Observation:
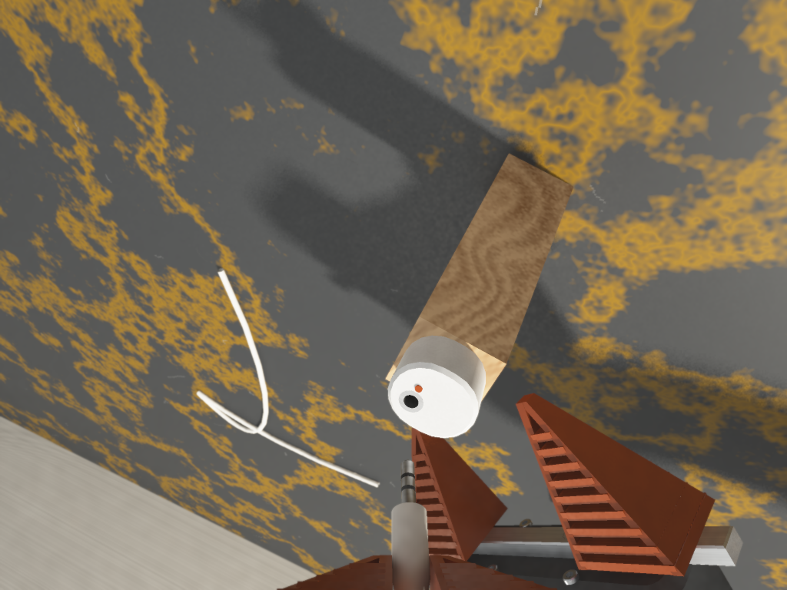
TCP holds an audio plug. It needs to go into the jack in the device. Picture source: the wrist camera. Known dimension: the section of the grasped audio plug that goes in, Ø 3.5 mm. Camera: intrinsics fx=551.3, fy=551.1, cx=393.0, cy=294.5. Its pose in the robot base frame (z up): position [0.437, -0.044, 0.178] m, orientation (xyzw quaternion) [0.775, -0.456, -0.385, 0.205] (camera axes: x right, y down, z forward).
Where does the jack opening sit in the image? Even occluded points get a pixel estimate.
[411, 401]
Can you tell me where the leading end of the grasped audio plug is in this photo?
[407, 462]
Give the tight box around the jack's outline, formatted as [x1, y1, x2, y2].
[403, 394, 418, 408]
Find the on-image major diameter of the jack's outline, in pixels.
16 px
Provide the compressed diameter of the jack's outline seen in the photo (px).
12 px
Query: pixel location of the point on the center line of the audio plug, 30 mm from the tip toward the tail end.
[411, 580]
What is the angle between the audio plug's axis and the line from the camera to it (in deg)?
53°
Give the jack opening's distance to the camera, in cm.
14.5 cm
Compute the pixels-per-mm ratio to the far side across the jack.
3.1
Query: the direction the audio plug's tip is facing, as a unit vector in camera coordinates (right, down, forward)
[0.00, -0.59, 0.81]
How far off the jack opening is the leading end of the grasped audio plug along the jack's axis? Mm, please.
6.9 mm
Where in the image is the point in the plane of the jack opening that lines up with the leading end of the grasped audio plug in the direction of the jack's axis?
[414, 445]
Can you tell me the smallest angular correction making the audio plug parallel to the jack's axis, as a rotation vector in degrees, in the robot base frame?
[-18, 4, 8]
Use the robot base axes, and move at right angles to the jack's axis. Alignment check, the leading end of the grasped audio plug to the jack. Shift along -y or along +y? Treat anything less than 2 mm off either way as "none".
+y
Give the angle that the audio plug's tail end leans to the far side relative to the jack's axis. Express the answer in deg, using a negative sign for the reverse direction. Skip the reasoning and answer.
7
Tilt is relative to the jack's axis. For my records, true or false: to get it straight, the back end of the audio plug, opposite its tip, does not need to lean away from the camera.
True
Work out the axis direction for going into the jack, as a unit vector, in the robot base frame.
[-0.39, -0.02, -0.92]
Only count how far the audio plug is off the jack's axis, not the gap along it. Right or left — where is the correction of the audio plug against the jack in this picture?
Left
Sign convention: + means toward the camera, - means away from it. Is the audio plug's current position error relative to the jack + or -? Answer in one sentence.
The error is -.
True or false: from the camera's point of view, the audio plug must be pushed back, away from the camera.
False
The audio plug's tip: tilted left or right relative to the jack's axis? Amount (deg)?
Left, 19°
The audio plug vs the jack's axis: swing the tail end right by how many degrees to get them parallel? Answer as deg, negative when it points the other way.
-19
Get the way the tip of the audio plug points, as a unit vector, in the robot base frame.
[-0.31, 0.33, -0.89]
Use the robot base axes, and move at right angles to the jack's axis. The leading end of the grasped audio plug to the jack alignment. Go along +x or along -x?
+x
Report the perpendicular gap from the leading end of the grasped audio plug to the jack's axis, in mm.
14.1 mm
